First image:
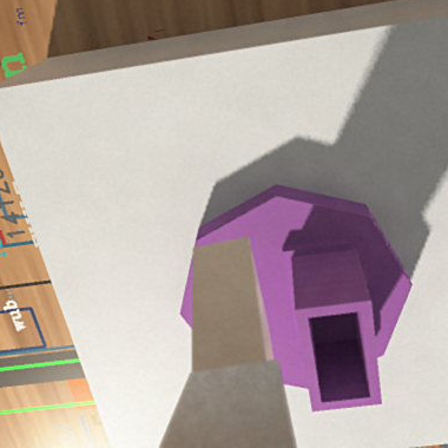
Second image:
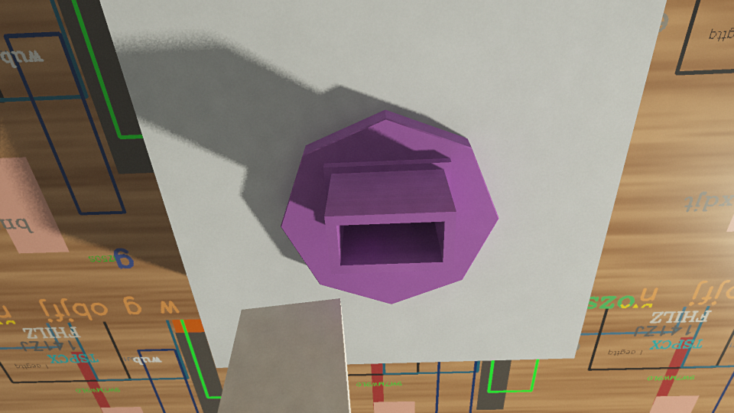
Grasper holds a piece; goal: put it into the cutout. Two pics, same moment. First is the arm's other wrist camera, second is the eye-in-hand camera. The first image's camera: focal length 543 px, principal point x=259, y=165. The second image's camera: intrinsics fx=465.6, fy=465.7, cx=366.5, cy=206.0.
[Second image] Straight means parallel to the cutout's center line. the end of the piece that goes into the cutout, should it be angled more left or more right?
right
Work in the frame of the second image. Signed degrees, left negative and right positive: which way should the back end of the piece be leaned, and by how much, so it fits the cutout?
-6°
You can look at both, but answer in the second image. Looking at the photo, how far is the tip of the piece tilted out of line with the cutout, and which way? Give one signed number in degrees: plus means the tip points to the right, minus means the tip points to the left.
-6°
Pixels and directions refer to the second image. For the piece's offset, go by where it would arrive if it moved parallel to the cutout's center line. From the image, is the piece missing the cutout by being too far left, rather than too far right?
Yes
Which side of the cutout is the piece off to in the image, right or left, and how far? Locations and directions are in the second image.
Left, 22 mm
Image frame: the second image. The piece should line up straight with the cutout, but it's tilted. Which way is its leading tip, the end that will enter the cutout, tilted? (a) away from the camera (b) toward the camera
a
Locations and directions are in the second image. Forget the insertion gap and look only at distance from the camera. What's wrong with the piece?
Too far from the camera.
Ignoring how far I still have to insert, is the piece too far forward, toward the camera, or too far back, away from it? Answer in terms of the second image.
It's too far back.
